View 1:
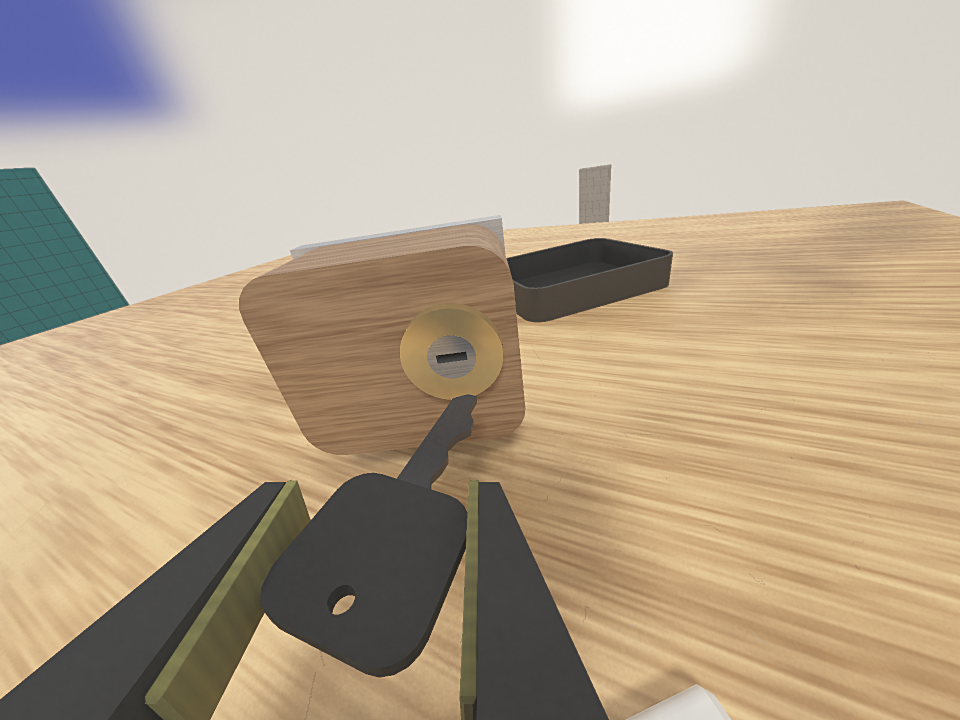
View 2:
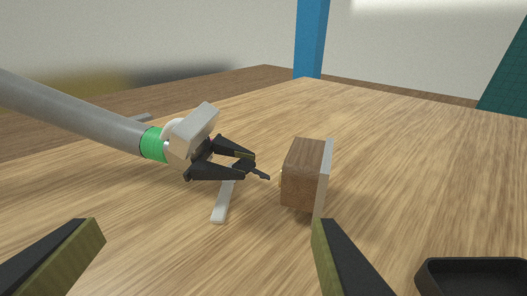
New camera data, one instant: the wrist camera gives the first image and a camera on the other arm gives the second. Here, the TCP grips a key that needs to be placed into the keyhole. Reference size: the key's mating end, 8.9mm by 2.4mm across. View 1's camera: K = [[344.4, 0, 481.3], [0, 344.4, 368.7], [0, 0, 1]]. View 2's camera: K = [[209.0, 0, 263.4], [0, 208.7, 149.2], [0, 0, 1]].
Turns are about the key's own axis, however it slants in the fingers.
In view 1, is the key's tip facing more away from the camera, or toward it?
away
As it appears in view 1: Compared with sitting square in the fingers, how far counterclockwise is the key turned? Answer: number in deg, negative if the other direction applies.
0
